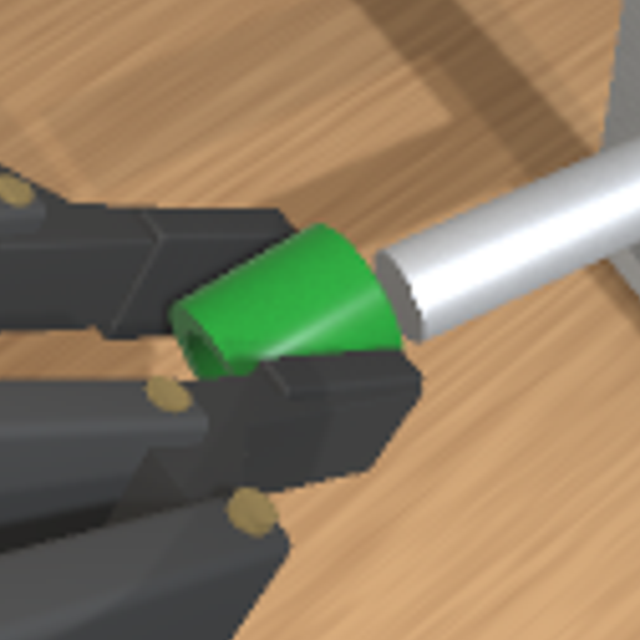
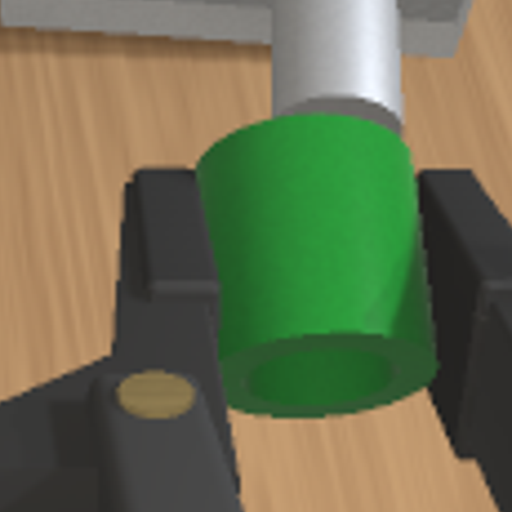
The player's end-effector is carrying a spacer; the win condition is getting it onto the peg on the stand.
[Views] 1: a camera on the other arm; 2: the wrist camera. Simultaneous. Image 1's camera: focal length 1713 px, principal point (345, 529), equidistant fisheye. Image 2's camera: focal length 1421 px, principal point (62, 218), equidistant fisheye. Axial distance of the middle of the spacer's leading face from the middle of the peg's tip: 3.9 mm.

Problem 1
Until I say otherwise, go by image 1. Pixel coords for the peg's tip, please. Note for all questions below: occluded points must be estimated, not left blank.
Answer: (397, 297)

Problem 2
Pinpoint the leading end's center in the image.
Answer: (356, 294)

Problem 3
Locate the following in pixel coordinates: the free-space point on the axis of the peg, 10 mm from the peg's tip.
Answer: (322, 332)

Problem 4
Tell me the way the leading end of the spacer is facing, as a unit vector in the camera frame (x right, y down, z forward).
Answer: [0.82, -0.52, 0.23]

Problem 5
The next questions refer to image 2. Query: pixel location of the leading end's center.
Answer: (302, 169)

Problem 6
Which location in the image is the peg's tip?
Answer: (336, 133)

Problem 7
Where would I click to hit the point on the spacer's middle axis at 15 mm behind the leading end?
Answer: (316, 326)

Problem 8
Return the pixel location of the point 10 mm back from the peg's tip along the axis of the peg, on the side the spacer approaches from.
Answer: (337, 231)

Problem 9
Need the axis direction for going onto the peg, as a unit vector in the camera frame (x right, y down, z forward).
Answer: [0.09, -0.86, 0.50]

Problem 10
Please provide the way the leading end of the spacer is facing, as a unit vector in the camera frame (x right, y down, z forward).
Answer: [0.00, -0.89, 0.47]

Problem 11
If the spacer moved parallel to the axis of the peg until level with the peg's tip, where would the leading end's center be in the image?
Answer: (303, 133)

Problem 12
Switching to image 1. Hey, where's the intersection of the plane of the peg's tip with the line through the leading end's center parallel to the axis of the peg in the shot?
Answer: (384, 281)

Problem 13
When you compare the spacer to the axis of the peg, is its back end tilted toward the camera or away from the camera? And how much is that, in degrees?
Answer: Toward, 1°

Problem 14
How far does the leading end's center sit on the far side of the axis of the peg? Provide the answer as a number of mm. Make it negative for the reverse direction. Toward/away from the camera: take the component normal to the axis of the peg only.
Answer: 1.9

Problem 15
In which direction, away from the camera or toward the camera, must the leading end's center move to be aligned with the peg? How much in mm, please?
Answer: Toward, 1.9 mm

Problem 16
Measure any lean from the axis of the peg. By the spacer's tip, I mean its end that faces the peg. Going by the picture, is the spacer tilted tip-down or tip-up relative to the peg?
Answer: tip-up

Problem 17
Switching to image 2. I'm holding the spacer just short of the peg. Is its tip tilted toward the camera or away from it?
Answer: Toward the camera.
